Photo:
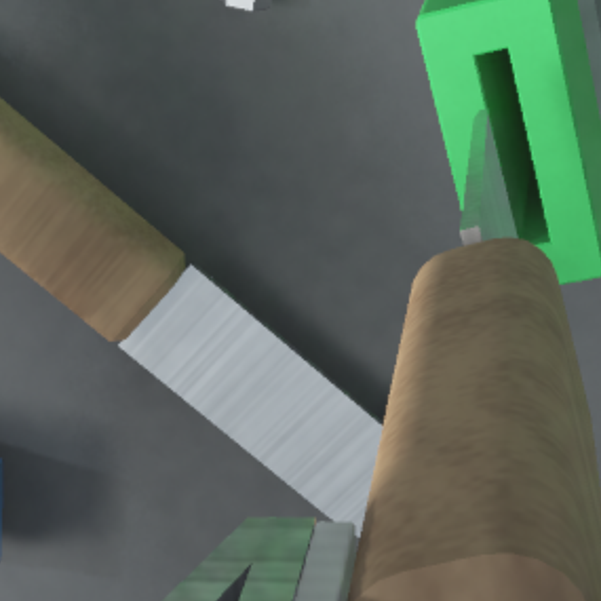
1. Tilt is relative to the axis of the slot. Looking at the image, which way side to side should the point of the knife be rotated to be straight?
Right
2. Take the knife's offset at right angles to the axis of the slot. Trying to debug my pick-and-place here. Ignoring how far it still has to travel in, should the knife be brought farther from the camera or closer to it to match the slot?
Closer
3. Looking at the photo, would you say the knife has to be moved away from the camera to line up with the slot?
No
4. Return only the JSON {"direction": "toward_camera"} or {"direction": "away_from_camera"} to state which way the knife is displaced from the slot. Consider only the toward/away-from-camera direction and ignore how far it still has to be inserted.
{"direction": "away_from_camera"}
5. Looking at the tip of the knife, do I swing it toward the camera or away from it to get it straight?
Toward
